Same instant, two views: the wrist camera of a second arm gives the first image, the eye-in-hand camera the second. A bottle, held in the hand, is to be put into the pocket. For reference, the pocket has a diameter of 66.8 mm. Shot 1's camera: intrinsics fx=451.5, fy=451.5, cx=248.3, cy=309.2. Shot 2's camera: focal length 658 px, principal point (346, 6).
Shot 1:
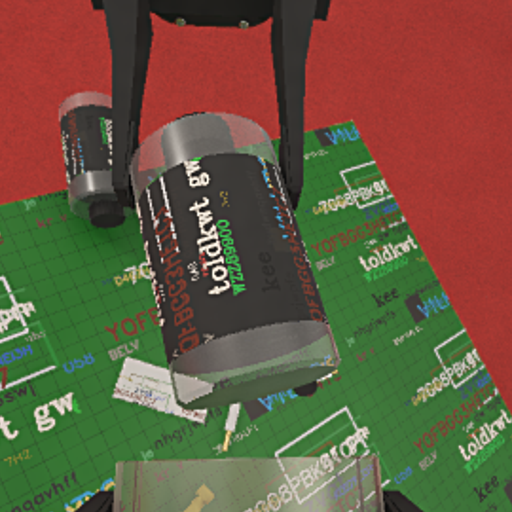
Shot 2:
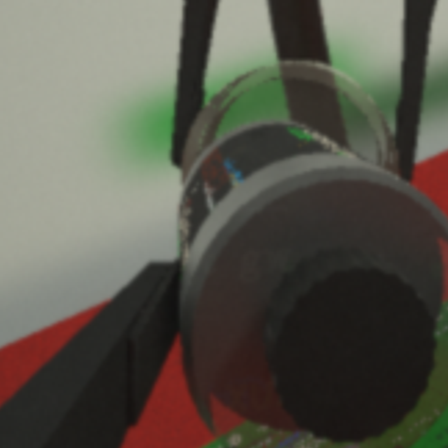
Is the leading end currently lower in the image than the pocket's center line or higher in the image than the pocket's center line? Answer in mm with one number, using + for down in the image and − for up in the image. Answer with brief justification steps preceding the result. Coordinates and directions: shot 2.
Leading end at (269, 208), pocket at (290, 172)
Gap along the axis ≈ 22.5 mm
Pushed straight in, it lands at (275, 193)
Its miss has a component of 21.1 px down in the image
Scale that way ≈ 2.86 px/mm
Offset = 21.1 / 2.86 = 7.4 mm
Final answer: 7.4
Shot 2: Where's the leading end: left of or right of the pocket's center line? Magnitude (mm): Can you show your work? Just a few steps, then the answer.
Leading end at (269, 208), pocket at (290, 172)
Gap along the axis ≈ 22.5 mm
Pushed straight in, it lands at (275, 193)
Its miss has a component of 15.1 px left
Scale that way ≈ 2.82 px/mm
Offset = 15.1 / 2.82 = 5.4 mm
Final answer: Left, 5.4 mm
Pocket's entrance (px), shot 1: (247, 459)
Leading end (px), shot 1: (260, 389)
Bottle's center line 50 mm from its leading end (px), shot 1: (226, 258)
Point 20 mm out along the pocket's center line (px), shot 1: (246, 393)
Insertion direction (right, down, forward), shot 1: [0.02, 0.95, -0.32]
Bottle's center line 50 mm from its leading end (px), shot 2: (297, 255)
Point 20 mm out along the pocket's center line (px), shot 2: (286, 183)
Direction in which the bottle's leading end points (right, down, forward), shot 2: [-0.25, 0.07, 0.97]
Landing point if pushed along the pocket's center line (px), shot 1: (262, 459)
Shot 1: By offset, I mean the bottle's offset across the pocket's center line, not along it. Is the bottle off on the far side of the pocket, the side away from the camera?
Yes
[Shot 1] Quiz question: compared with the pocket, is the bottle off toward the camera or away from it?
Away from it
